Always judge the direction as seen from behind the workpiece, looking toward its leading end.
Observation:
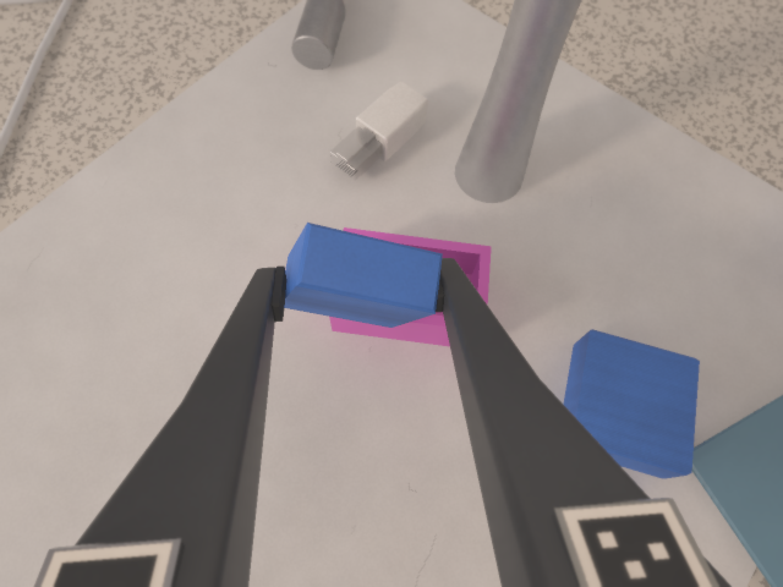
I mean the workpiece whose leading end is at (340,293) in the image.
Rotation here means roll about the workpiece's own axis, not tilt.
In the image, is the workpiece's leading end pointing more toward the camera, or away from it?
away
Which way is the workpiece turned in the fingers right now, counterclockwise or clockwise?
clockwise
